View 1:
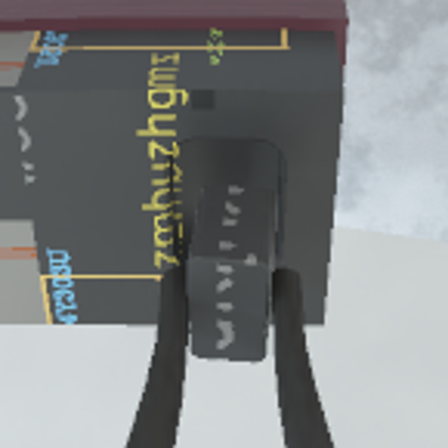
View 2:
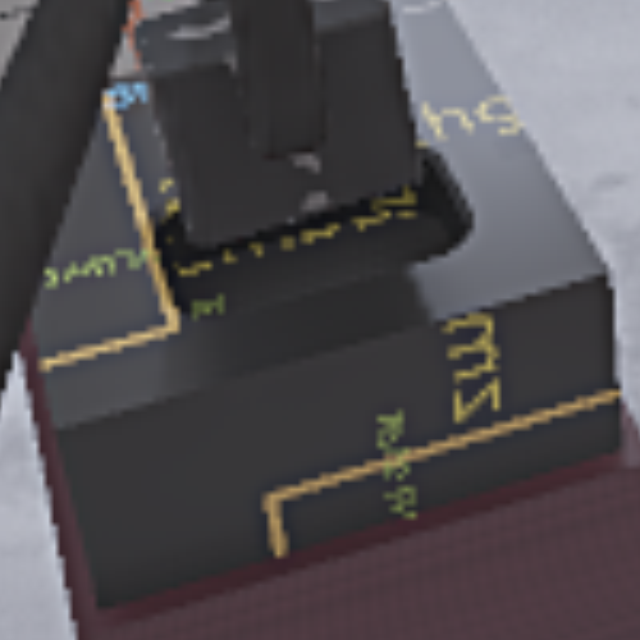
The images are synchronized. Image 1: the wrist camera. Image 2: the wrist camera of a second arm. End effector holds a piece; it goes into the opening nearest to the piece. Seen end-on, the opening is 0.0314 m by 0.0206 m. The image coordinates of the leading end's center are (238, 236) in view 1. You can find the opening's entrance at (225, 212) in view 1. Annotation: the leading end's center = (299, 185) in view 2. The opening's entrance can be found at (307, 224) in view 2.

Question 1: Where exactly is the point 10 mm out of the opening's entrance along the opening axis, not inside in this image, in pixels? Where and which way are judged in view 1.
(224, 244)
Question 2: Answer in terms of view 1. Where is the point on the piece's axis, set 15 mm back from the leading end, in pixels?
(230, 293)
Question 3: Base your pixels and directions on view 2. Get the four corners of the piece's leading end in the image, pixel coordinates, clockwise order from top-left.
(177, 190), (393, 124), (425, 180), (198, 251)
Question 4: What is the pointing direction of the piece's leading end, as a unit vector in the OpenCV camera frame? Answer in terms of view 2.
[0.15, 0.89, 0.42]
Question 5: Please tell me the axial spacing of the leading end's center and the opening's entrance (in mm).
7
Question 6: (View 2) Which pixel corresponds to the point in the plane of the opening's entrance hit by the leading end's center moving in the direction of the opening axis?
(308, 238)
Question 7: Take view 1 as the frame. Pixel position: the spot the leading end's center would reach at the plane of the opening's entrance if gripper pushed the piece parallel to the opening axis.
(238, 214)
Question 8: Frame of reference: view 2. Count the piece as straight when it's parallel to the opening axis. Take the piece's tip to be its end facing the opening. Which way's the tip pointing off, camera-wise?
Toward the camera.
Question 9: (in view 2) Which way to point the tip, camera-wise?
Away from the camera.
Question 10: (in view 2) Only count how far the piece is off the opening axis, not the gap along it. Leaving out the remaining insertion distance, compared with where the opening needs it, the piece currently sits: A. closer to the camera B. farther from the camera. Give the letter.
A
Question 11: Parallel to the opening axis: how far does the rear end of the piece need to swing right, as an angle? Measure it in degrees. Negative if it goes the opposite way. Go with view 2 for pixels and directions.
4
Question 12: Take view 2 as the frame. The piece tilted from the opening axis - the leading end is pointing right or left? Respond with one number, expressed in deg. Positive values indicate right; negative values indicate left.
4
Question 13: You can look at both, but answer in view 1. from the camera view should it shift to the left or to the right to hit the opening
to the left
